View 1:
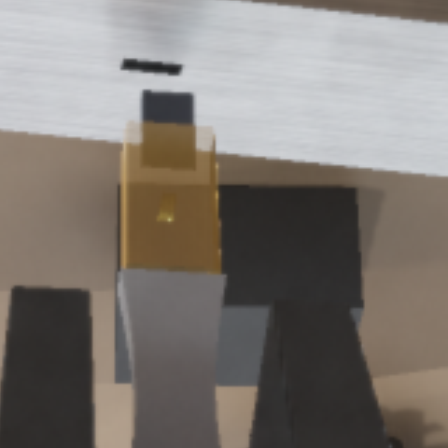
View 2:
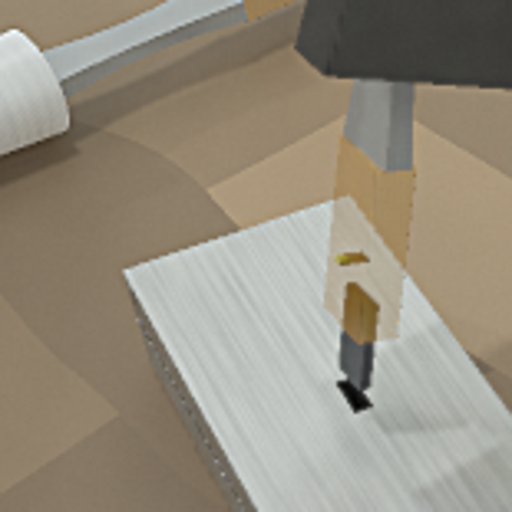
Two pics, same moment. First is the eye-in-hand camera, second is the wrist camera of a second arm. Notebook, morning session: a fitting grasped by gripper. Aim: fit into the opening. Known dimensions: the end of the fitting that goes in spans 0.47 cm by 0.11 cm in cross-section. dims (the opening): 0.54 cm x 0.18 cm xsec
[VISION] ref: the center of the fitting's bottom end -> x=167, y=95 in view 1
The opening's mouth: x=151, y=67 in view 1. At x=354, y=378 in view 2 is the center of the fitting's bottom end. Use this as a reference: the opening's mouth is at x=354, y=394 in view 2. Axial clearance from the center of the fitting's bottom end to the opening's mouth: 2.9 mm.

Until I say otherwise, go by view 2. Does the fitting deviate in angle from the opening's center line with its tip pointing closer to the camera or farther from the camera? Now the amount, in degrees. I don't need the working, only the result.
closer, 7 deg
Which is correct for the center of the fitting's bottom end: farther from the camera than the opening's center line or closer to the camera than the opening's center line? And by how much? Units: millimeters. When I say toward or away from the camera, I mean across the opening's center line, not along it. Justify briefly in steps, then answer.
View 2: tip at x=354, y=378, opening at x=354, y=394
View 1: tip at x=167, y=95, opening at x=151, y=67
Let g be the gap along the axis, d the offset away from view 2's camera, and s the offset to the right in view 2
s ≈ 0.3 mm
In view 2 it looks 1.5 mm out along the axis: 0.79 g + 0.62 d = 1.5
In view 1 it looks 1.4 mm across the axis (right is positive): -0.91 d + 0.41 s = 1.4
Solving: g = 3.0 mm, d = -1.4 mm
So: closer, 1.4 mm
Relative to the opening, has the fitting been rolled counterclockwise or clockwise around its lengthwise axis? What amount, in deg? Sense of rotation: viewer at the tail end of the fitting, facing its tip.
counterclockwise, 6 deg
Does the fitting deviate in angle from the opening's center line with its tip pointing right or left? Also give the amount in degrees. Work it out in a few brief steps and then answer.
Tip at x=354, y=378
30 mm back along its center line: x=384, y=86
If it were straight, that would be at x=292, y=111
The difference has a component of 96.0 px right
At about 11.71 px/mm, that's 96.0 / 11.71 = 8.2 mm
Its tail end leans asin(8.2 / 30) = 16° that way, so its tip points left
So: left, 16 deg
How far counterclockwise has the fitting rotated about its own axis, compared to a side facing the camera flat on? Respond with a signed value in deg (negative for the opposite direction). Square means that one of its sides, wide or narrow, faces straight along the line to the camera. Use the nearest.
29
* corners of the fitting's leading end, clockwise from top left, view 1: x=141, y=89, x=194, y=92, x=192, y=102, x=140, y=98
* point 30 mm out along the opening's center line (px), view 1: x=152, y=368
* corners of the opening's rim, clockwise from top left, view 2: x=335, y=382, x=352, y=376, x=372, y=406, x=355, y=413
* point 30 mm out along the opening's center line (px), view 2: x=293, y=132
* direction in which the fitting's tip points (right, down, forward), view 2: [-0.19, 0.88, 0.44]
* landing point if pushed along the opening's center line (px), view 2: x=359, y=402
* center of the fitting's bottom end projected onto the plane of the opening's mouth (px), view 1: x=167, y=68
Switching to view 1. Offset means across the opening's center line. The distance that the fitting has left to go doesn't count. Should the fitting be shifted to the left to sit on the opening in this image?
Yes
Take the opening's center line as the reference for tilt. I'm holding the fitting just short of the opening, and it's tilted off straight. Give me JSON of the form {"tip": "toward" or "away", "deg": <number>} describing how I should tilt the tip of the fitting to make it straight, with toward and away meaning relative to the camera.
{"tip": "toward", "deg": 17}
